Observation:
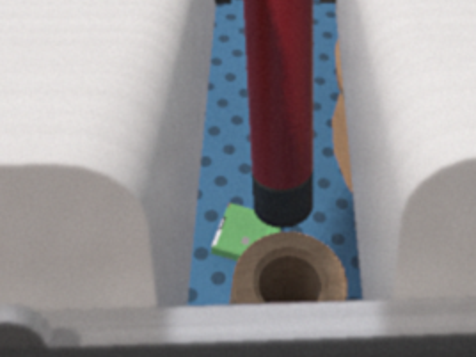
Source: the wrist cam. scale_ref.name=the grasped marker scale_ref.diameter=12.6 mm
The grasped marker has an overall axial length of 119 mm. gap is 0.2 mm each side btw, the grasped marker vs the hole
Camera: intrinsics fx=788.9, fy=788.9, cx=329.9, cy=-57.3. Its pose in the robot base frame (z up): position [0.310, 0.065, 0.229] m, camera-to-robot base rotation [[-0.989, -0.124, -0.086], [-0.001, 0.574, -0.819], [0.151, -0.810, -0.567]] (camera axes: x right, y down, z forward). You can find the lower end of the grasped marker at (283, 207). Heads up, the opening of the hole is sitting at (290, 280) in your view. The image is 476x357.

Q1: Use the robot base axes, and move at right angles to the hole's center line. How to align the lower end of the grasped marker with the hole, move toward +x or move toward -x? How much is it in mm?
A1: -x, 3.1 mm
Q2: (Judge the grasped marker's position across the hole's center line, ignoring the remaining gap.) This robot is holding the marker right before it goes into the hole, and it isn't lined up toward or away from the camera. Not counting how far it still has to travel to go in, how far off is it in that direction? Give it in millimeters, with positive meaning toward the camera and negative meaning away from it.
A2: -10.2 mm
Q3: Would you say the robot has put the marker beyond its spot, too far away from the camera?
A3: Yes
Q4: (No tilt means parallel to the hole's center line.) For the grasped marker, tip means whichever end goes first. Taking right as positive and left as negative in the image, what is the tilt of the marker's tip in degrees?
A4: 9°
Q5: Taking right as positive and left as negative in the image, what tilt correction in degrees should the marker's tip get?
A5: -9°
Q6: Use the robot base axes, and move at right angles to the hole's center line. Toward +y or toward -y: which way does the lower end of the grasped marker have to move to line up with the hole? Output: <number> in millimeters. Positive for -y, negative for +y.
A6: -10.7
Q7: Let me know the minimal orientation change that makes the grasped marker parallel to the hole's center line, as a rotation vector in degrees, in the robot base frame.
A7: [-6, -8, 0]
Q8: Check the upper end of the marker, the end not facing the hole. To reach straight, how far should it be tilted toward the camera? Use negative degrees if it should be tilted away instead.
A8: 5°
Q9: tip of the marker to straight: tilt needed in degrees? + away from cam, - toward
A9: +5°
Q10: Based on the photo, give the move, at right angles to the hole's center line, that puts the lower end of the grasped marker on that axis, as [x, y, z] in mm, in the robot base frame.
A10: [-3.1, 10.7, 0.0]
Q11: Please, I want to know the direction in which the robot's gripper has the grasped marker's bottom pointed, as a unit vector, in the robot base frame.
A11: [-0.14, 0.11, -0.98]
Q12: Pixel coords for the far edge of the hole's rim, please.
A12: (296, 253)
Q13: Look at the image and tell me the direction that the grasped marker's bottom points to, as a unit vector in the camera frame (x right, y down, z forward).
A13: [-0.01, 0.88, 0.48]
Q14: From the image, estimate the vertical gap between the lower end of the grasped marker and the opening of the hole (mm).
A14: 9.1 mm
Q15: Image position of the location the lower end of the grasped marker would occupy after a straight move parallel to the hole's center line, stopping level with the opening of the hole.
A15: (278, 233)
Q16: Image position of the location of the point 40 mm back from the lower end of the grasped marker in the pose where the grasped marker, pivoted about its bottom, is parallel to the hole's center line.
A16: (309, 70)
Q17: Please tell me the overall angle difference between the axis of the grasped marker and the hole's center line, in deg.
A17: 10°
